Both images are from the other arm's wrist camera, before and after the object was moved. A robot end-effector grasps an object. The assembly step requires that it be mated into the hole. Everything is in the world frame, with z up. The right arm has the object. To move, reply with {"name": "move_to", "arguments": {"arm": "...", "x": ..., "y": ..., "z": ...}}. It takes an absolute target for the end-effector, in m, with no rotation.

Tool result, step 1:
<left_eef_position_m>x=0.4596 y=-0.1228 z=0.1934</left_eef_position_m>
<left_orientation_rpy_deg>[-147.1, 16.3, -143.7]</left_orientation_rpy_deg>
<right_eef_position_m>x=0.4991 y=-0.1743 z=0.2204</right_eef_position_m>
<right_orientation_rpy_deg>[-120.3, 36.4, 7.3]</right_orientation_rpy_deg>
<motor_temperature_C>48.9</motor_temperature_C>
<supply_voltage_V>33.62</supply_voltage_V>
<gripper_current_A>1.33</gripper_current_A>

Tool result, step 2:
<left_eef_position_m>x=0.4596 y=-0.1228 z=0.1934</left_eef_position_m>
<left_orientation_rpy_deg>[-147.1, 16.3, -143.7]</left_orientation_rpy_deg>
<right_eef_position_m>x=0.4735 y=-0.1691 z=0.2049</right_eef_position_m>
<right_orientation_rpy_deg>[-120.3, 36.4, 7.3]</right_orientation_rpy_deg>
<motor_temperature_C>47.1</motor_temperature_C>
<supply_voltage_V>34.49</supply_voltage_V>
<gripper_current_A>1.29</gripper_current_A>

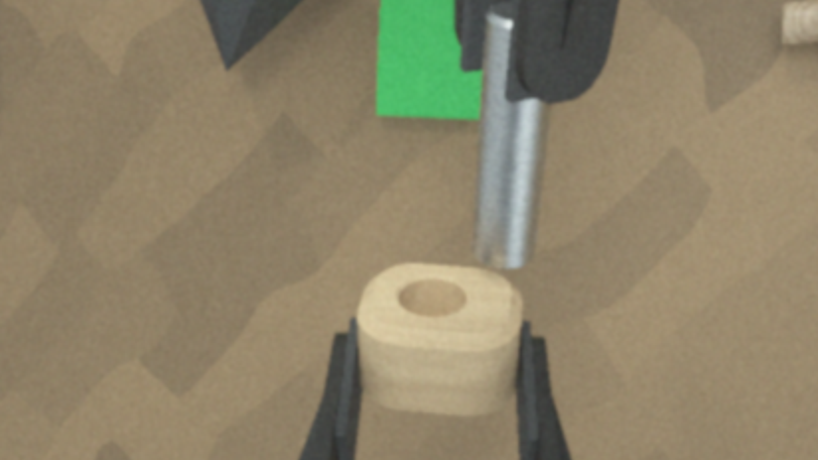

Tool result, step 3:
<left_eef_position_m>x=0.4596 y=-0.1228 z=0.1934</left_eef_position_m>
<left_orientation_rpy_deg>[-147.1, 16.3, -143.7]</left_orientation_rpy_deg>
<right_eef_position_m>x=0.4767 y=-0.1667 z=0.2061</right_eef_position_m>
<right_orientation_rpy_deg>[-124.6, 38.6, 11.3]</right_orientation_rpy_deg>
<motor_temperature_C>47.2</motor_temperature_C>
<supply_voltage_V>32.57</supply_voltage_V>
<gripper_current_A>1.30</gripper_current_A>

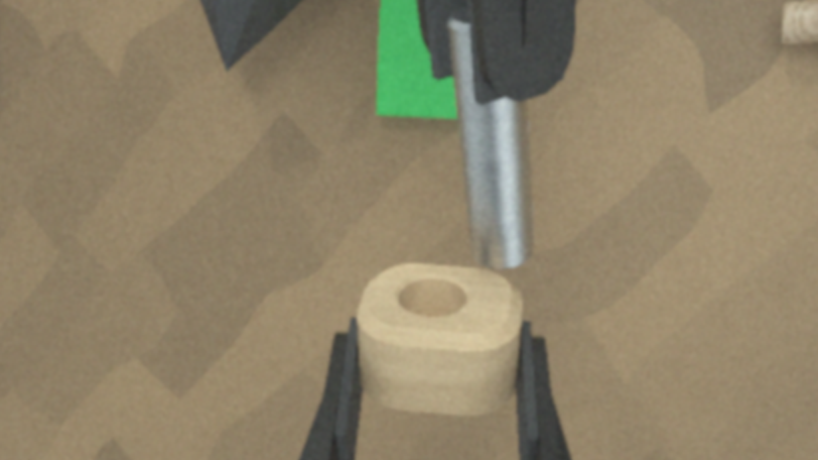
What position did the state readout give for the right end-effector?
x=0.4767 y=-0.1667 z=0.2061
